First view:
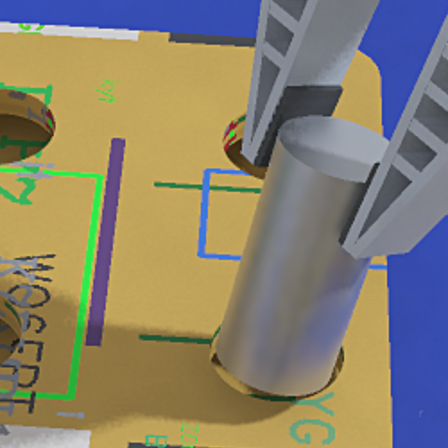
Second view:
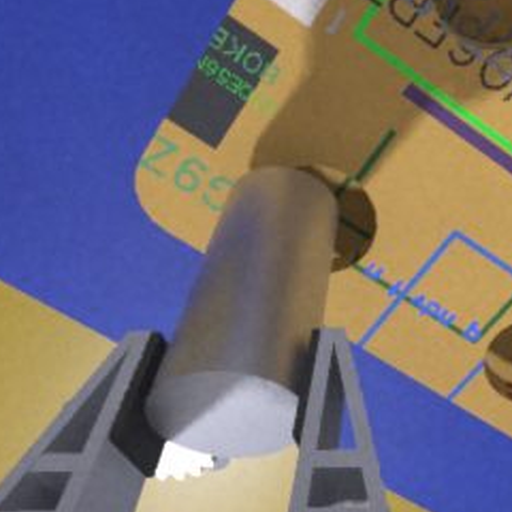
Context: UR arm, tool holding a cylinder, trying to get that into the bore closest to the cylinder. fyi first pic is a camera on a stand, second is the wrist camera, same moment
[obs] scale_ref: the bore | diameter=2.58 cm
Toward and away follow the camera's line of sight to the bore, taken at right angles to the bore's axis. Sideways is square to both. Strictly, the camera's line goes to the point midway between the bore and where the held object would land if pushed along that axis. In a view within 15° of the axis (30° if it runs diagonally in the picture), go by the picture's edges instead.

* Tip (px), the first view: [273, 359]
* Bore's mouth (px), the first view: [276, 351]
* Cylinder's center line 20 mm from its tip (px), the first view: [302, 269]
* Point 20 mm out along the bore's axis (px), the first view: [285, 275]
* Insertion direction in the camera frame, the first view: [-0.02, 0.65, 0.76]
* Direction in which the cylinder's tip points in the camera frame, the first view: [-0.21, 0.77, 0.60]
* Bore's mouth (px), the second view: [317, 221]
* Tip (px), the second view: [283, 210]
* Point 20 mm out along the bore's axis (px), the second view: [293, 270]
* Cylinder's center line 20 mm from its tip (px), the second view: [263, 284]
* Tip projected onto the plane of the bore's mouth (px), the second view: [290, 199]
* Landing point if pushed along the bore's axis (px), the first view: [271, 379]
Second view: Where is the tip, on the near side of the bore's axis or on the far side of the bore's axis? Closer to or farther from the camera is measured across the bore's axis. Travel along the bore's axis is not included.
Near side
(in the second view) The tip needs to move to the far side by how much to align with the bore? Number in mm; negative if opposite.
1.8
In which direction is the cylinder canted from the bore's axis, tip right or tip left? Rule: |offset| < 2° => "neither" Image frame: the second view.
Left
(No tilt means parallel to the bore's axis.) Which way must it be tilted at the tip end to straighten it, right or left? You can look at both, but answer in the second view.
right
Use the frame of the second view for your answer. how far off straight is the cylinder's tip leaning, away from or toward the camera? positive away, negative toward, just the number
-12°
